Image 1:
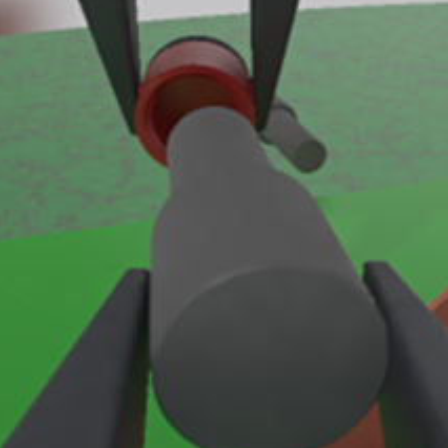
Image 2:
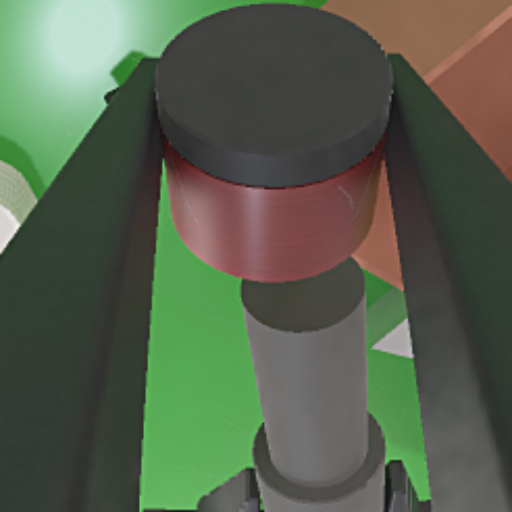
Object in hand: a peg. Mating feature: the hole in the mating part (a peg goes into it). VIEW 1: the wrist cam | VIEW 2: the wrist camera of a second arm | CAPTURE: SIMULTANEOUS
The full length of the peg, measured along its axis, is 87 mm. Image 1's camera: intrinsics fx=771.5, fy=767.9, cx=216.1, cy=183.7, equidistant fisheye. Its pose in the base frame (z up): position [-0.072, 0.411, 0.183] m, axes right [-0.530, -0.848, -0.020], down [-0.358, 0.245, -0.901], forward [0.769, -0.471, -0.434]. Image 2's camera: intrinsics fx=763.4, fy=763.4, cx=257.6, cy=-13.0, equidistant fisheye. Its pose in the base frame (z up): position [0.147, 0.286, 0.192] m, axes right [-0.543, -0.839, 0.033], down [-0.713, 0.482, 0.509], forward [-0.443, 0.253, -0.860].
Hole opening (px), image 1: [194, 121]
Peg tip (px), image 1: [213, 151]
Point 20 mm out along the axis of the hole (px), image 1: [191, 157]
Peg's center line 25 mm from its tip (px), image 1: [224, 190]
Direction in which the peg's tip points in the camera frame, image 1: [-0.08, -0.33, 0.94]
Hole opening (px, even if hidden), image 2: [272, 199]
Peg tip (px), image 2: [302, 285]
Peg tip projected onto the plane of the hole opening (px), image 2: [307, 204]
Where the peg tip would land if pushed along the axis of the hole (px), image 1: [214, 116]

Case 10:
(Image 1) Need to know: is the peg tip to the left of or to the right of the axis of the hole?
Right

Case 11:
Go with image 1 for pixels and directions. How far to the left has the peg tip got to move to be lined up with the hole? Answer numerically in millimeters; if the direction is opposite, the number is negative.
+4.7

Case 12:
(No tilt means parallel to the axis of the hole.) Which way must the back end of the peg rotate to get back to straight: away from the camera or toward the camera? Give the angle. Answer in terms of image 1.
Away from the camera, 9°

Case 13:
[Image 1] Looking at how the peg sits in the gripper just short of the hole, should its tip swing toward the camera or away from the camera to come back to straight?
Its tip should swing 9° toward the camera.

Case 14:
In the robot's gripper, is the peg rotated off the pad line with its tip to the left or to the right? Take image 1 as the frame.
Left

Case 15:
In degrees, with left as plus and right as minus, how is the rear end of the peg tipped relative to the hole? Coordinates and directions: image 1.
-5°

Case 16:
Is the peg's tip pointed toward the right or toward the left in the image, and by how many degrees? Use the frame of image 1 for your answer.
Toward the left, 5°

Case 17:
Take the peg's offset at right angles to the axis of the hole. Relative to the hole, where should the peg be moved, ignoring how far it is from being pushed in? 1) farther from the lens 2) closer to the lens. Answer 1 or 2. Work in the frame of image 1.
1
